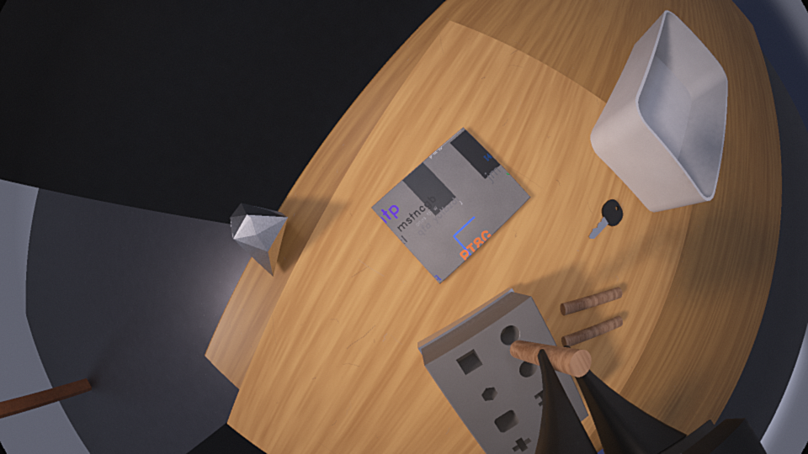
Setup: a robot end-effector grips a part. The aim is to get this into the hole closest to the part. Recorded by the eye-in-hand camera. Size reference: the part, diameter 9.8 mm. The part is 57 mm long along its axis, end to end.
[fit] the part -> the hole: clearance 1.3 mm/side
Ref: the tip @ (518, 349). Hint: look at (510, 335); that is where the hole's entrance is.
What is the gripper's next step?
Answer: Tilt the part's tail end 10° toward the bottom of the picture, pivoting on its tip. Move the part 3 mm to the right and 3 mm toward the top of the picture. Then slide it straight in.

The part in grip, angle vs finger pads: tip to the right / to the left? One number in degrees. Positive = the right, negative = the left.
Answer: 0

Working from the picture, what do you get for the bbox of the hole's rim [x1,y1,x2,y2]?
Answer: [500, 325, 519, 345]

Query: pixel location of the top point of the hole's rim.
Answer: (510, 325)

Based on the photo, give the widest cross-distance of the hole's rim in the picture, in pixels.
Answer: 21 px

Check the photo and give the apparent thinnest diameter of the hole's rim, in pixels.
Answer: 18 px

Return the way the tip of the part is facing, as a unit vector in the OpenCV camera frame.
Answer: [-0.02, 0.30, 0.95]

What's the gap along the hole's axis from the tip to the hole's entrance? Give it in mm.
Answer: 20 mm

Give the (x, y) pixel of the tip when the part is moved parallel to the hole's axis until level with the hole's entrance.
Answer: (505, 340)

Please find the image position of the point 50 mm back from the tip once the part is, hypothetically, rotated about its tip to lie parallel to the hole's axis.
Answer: (566, 383)
